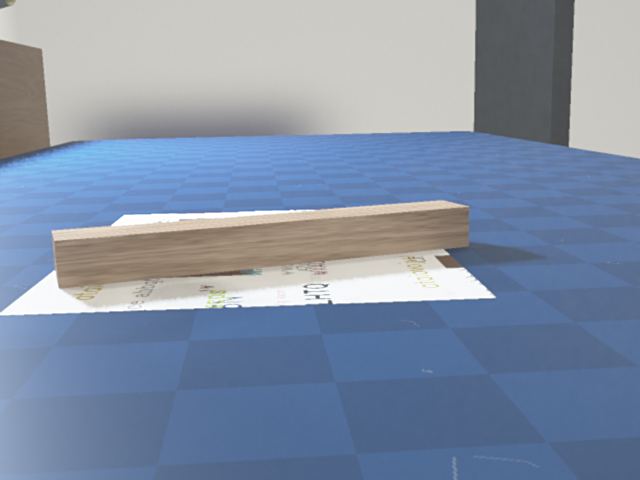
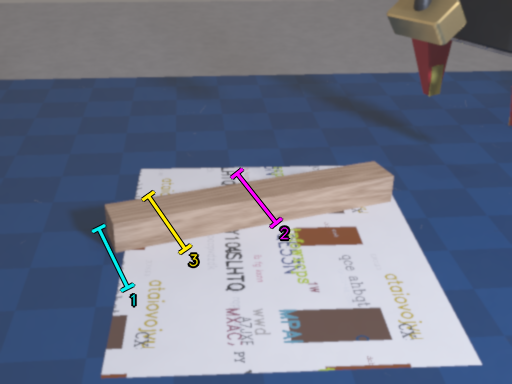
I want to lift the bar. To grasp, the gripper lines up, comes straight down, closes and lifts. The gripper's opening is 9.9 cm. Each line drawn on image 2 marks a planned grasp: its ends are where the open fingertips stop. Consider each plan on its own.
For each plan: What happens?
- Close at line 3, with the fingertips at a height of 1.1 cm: It's held firmly, and lifts cleanly.
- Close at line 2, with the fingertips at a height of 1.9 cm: It's held firmly, and lifts cleanly.
